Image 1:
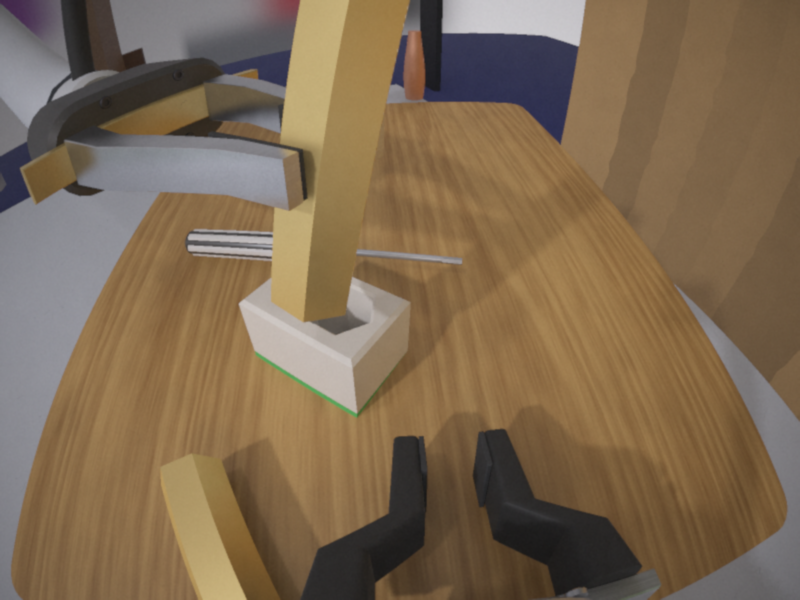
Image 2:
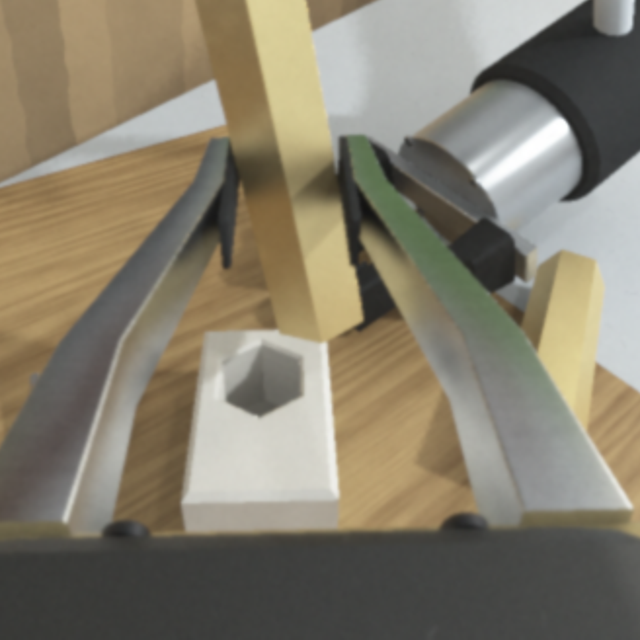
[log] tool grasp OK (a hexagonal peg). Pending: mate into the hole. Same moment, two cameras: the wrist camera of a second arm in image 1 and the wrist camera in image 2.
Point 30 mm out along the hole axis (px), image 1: (334, 237)
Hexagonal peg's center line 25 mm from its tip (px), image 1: (320, 221)
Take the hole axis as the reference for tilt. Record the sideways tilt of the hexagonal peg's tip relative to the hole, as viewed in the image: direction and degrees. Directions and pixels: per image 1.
Left, 11°
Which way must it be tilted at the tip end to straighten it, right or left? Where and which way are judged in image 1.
right
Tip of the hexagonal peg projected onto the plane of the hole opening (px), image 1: (319, 339)
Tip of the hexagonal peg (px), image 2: (320, 312)
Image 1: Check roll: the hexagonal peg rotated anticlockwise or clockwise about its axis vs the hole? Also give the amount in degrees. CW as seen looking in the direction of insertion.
0°
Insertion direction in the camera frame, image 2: [0.01, 0.85, 0.52]
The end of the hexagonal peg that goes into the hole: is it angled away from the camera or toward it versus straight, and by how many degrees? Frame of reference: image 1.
Toward the camera, 3°
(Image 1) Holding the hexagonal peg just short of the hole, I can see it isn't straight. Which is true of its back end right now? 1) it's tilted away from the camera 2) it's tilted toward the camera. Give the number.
1
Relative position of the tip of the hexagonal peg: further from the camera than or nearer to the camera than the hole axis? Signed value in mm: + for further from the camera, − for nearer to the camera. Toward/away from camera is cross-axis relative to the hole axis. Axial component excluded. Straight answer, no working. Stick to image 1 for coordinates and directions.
-15
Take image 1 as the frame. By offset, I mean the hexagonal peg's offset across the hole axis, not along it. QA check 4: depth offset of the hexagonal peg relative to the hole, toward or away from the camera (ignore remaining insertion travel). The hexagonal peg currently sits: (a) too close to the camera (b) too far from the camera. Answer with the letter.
a
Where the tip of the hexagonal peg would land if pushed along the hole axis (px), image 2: (319, 364)
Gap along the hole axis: 20 mm
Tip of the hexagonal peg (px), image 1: (311, 295)
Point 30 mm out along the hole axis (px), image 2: (255, 294)
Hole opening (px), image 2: (260, 376)
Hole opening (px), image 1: (340, 306)
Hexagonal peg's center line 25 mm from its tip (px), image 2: (302, 232)
